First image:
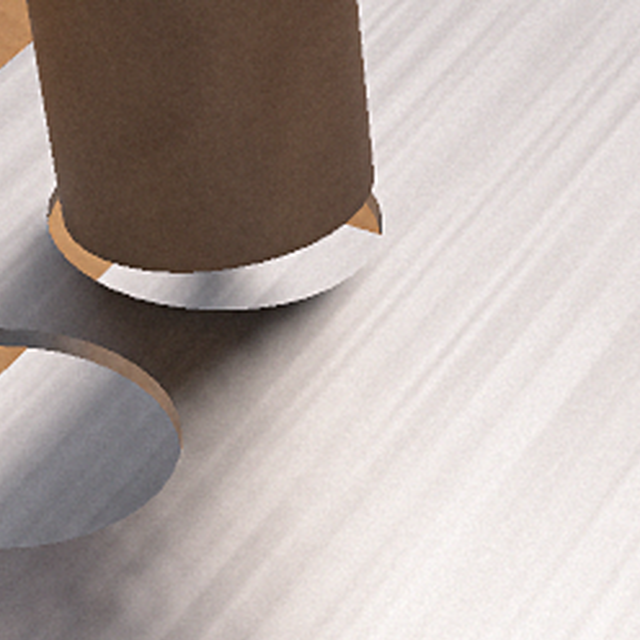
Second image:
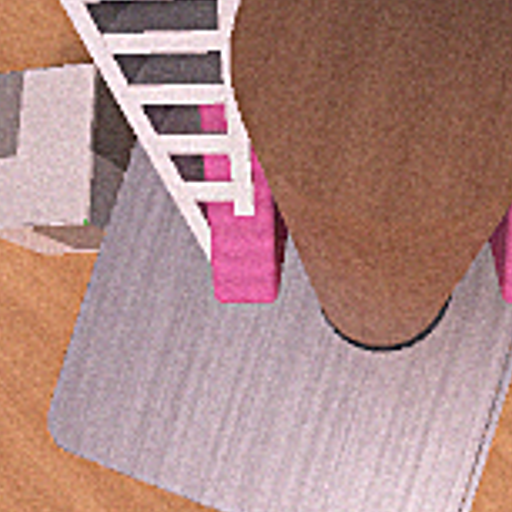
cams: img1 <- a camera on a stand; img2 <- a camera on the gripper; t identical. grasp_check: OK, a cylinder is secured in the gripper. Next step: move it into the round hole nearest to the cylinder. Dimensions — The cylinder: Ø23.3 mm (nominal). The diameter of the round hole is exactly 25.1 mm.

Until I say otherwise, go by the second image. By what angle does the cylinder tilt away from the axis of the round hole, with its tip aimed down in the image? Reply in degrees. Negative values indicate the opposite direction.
-1

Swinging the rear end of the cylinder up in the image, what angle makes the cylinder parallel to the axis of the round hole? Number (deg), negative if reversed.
+1

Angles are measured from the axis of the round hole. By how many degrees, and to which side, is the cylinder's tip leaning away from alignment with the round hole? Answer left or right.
10 degrees, left

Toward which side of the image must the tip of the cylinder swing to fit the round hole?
Right
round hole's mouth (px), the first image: (214, 215)
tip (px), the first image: (216, 191)
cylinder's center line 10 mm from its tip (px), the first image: (200, 71)
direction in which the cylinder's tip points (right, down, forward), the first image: [0.19, 0.79, 0.58]
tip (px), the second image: (381, 280)
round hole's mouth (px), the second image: (383, 282)
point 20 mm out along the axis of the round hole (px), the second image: (364, 263)
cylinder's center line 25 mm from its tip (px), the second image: (383, 258)
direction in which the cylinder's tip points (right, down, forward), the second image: [0.00, 0.12, 0.99]
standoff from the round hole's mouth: 2.2 mm
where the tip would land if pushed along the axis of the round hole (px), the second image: (382, 282)
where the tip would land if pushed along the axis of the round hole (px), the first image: (215, 216)

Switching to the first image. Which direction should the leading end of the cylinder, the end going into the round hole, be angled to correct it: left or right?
left

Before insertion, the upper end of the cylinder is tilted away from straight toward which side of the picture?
Left
